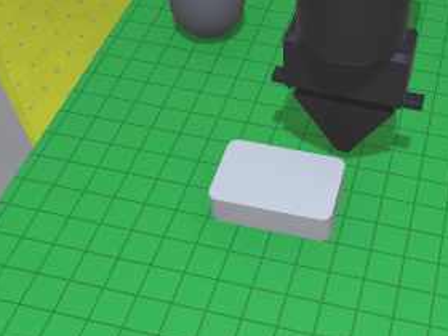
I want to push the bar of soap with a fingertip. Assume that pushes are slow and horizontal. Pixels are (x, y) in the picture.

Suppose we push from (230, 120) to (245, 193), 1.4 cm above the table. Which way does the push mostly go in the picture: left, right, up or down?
down

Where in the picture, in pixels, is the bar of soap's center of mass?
(278, 189)

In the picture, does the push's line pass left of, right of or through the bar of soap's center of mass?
Left of it

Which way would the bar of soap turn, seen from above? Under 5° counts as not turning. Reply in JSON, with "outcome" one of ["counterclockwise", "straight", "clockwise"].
{"outcome": "counterclockwise"}
